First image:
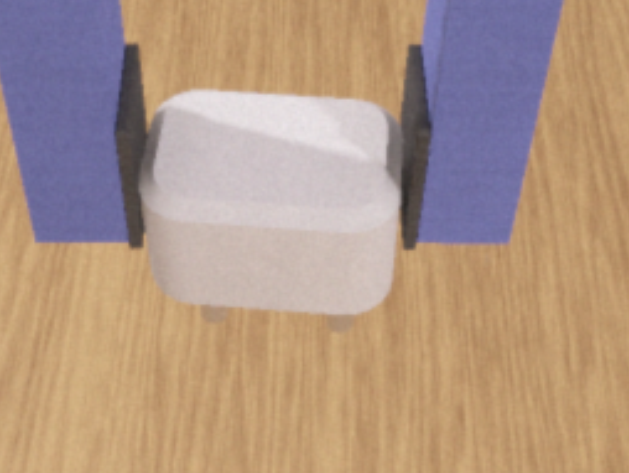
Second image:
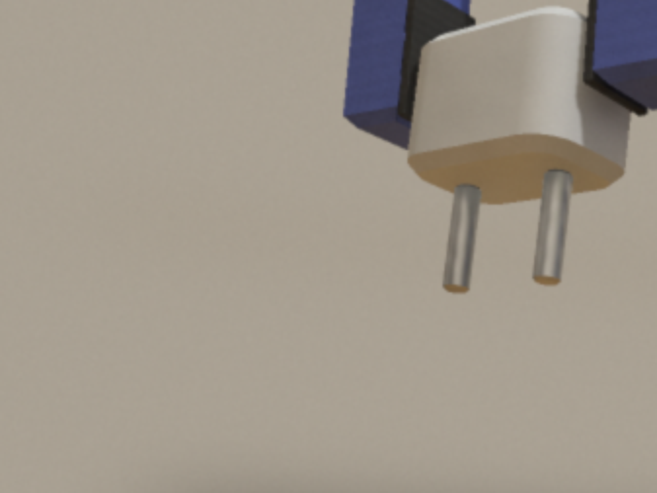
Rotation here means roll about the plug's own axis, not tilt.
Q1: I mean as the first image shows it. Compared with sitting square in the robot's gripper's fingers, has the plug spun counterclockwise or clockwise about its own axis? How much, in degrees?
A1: 5.7° clockwise
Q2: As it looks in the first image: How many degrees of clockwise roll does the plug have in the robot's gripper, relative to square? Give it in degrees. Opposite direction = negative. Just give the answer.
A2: 5.7
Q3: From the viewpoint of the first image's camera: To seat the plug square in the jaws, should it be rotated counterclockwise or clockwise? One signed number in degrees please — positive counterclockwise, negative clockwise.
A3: 5.7
